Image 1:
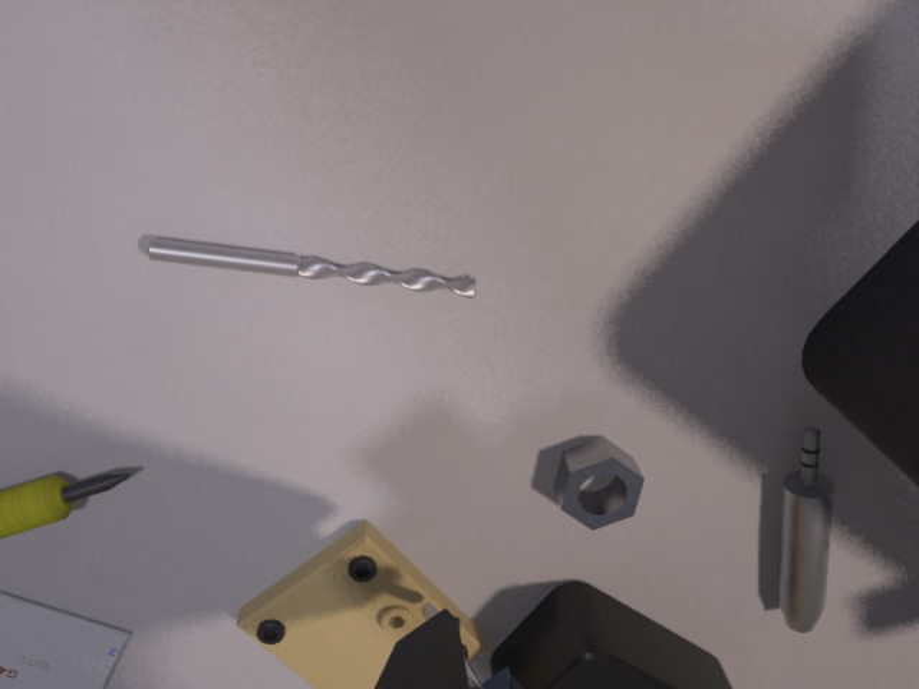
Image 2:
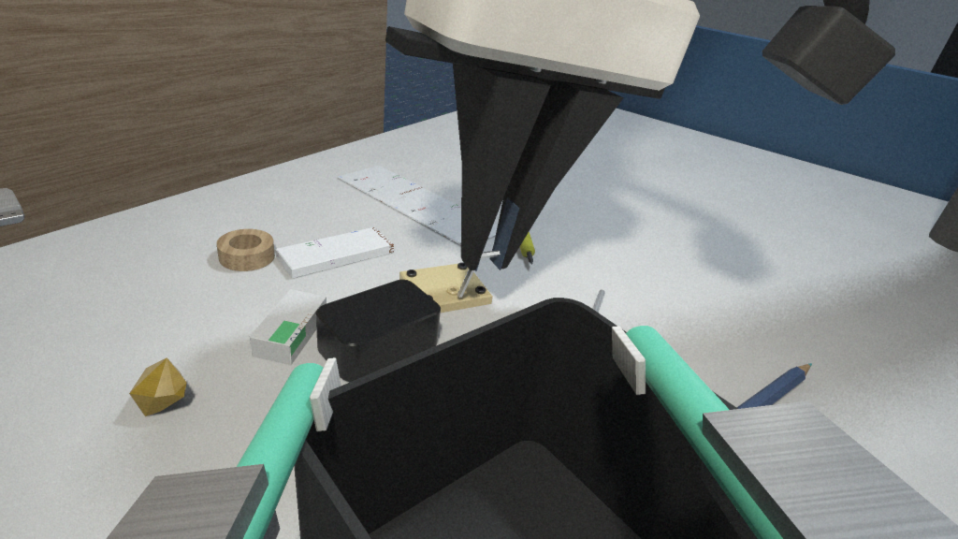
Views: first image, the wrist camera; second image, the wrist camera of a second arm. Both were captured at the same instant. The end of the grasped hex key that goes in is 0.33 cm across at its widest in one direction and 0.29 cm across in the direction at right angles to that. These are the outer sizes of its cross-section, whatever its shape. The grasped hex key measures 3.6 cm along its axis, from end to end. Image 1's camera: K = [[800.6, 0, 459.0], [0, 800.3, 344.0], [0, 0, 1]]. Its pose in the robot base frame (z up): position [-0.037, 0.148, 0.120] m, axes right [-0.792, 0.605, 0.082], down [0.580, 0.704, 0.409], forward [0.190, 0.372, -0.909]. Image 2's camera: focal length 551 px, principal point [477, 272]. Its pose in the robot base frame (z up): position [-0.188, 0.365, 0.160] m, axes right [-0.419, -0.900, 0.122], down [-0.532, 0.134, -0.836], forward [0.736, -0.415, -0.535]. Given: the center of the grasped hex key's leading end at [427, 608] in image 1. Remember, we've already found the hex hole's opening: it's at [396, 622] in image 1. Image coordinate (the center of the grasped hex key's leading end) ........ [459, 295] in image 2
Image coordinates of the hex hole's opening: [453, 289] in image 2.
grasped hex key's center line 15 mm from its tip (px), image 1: [448, 643]
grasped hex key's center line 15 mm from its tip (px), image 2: [467, 278]
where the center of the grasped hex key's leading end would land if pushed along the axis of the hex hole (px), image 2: [459, 297]
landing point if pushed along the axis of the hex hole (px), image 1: [427, 602]

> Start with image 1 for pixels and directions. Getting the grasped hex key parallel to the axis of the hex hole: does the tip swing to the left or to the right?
right

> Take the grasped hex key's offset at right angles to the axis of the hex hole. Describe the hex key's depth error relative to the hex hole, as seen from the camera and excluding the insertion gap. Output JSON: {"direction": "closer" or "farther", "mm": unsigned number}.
{"direction": "closer", "mm": 5.2}

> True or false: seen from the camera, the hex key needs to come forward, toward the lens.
False

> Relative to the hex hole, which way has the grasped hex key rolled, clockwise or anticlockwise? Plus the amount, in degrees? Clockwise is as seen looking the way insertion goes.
Can't tell exactly from this view: probably between 2° clockwise and 28° anticlockwise. A closer look or another angle would help.

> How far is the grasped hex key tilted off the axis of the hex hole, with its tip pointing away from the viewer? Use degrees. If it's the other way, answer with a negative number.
14

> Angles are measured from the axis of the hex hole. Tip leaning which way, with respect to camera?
Away from the camera.

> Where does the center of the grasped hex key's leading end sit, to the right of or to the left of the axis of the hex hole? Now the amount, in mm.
6.9 mm right

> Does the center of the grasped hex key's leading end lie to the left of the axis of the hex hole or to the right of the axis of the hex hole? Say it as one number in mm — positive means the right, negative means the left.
6.9

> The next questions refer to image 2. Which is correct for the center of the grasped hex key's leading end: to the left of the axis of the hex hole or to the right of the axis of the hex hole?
right

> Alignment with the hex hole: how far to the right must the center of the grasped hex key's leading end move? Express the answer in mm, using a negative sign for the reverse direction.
-3.9

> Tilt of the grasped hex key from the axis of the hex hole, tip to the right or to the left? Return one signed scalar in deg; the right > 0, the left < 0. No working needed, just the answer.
-11
